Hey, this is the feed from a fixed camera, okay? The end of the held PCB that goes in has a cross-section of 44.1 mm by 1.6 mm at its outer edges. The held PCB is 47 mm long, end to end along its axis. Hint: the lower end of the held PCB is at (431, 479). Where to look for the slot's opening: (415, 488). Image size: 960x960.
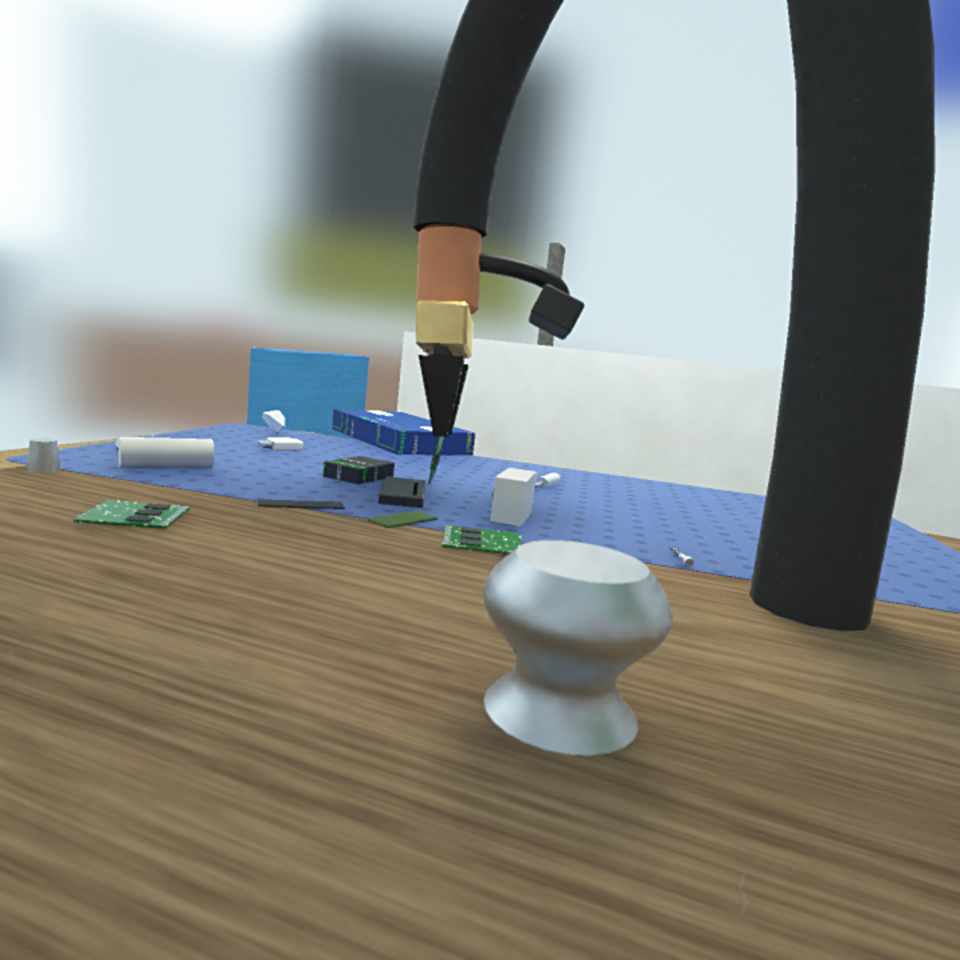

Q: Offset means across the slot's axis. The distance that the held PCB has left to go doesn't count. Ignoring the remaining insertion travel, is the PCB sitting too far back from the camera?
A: Yes.

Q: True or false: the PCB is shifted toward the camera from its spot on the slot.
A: False

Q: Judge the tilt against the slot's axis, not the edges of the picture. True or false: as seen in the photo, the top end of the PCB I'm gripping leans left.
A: False

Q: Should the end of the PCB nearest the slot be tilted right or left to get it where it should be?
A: right

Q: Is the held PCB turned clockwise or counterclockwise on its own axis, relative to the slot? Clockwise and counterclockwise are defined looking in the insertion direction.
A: clockwise
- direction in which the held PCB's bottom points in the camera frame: [-0.21, 0.96, 0.16]
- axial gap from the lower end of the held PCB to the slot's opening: 2.1 mm
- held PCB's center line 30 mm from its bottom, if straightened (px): (435, 441)
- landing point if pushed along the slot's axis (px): (431, 481)
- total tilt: 6°
